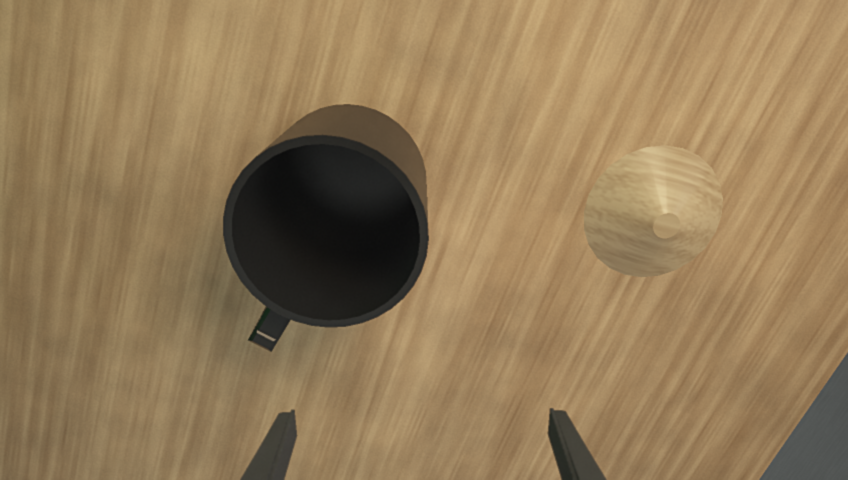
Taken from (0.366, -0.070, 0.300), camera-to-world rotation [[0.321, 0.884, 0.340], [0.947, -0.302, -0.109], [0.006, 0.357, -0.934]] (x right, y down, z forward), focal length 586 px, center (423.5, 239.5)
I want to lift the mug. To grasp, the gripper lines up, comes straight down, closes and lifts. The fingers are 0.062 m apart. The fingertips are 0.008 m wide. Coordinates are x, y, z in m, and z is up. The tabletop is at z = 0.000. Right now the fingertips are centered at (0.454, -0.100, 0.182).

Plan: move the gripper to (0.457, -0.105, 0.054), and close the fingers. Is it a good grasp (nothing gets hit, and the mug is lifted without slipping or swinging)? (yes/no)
yes

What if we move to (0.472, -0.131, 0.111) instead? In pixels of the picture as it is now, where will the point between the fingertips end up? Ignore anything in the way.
(357, 359)

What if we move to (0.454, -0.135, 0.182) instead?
(289, 459)

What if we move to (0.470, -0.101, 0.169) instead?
(434, 438)

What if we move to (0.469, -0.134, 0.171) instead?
(322, 472)

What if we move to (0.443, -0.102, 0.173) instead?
(397, 367)
